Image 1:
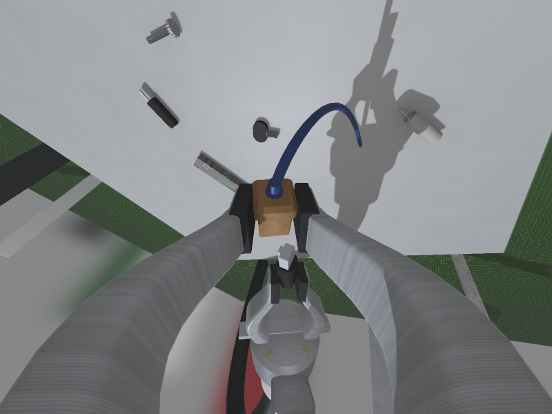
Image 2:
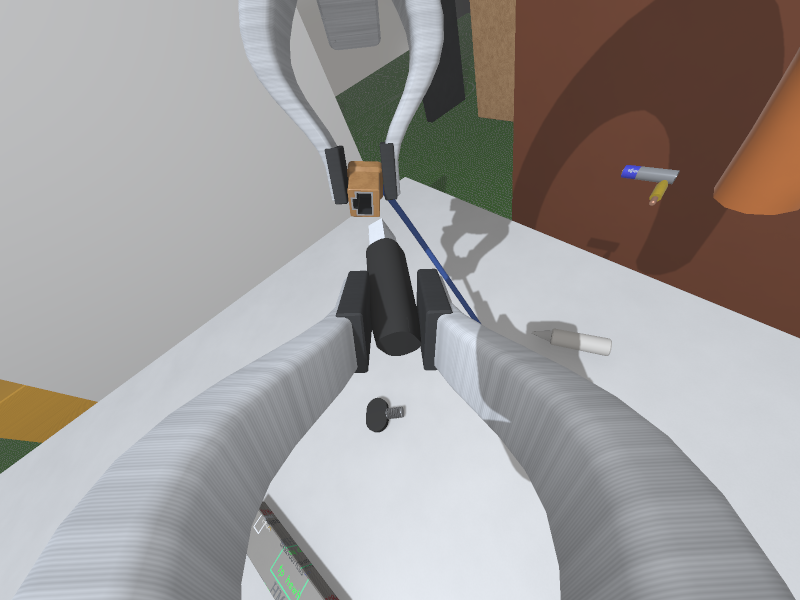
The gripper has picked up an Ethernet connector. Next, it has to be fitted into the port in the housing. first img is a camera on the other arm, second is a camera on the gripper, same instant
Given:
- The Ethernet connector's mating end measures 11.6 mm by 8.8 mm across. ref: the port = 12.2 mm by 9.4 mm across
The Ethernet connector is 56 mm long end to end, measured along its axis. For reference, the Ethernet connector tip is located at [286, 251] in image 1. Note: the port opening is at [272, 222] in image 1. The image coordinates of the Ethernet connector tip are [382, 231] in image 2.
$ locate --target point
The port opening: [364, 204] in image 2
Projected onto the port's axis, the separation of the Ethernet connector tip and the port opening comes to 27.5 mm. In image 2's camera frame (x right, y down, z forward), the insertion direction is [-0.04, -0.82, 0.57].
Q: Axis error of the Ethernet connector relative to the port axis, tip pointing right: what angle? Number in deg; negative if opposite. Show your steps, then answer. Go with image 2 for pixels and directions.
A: Tip at [382, 231]
50 mm back along its center line: [396, 326]
If it were straight, that would be at [382, 334]
The difference has a component of 13.1 px right
At about 3.12 px/mm, that's 13.1 / 3.12 = 4.2 mm
Its back end leans asin(4.2 / 50) = 5° that way, so its tip points left
So: -5
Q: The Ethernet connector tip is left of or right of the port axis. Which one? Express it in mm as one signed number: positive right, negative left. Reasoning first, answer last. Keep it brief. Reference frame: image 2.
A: Tip at [382, 231], port at [364, 204]
Gap along the axis ≈ 27.5 mm
Pushed straight in, it lands at [382, 193]
Its miss has a component of 17.6 px right
Scale that way ≈ 2.01 px/mm
Offset = 17.6 / 2.01 = 8.8 mm
So: 8.8
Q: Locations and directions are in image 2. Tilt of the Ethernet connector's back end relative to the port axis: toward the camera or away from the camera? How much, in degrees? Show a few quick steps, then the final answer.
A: Tip at [382, 231]
50 mm back along its center line: [396, 326]
If it were straight, that would be at [382, 334]
The difference has a component of 6.6 px toward the camera
At about 1.52 px/mm, that's 6.6 / 1.52 = 4.3 mm
Its back end leans asin(4.3 / 50) = 5° that way, so its tip points away from the camera
So: toward, 5°
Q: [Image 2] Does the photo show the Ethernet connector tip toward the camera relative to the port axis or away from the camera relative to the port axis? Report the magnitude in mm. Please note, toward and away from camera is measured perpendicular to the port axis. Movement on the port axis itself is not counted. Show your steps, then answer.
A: Image 2: tip at [382, 231], port at [364, 204]
Image 1: tip at [286, 251], port at [272, 222]
Let g be the gap along the axis, d the offset away from image 2's camera, and s the offset to the right in image 2
s ≈ 8.7 mm
In image 2 it looks 10.1 mm out along the axis: 0.58 g + 0.81 d - 0.04 s = 10.1
In image 1 it looks 18.2 mm out along the axis: 0.52 g - 0.84 d - 0.18 s = 18.2
Solving: g = 27.3 mm, d = -6.6 mm
So: toward, 6.6 mm
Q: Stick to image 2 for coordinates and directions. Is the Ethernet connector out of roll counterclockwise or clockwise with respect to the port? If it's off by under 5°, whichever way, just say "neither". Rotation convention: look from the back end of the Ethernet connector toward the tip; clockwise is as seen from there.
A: counterclockwise
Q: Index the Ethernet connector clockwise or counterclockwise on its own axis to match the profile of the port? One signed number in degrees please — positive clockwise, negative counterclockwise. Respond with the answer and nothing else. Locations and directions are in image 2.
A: 32
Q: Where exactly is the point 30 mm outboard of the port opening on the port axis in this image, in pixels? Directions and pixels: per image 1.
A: [271, 245]
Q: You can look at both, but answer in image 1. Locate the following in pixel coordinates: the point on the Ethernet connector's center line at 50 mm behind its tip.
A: [287, 278]
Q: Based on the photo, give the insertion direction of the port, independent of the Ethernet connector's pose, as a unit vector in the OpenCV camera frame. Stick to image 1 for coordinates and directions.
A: [0.04, -0.59, -0.81]
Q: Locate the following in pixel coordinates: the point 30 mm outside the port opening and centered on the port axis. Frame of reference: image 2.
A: [361, 245]
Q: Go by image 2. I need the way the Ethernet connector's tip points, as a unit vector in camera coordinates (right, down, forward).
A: [-0.13, -0.77, 0.63]
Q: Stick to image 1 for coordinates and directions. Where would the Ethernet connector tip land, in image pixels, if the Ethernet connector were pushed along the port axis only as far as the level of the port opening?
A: [291, 231]
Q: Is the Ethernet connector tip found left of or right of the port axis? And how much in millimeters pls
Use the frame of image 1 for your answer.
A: right, 10.3 mm
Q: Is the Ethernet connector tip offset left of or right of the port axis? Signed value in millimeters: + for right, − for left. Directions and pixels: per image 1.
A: 10.3
